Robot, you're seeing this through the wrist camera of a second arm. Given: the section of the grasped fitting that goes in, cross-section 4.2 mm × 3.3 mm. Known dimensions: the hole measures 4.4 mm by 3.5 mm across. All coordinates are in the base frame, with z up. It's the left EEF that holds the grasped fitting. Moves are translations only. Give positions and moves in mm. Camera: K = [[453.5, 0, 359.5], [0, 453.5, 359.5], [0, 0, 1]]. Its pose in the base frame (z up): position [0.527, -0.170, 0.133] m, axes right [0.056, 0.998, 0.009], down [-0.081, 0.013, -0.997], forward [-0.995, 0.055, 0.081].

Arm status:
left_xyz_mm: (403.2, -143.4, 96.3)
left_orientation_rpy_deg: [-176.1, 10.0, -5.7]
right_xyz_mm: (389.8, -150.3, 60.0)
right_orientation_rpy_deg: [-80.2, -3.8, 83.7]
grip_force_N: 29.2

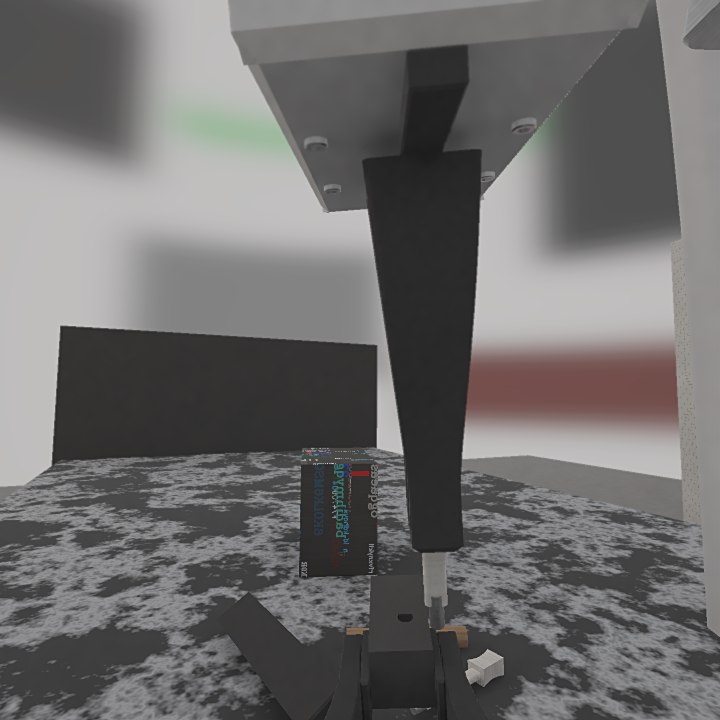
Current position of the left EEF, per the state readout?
(403.2, -143.4, 96.3)
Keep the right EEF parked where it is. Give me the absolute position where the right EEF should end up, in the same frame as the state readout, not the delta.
(389.8, -150.3, 60.0)
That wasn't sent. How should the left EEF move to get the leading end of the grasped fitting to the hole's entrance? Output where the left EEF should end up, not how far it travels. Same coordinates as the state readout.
(398.2, -151.5, 96.3)
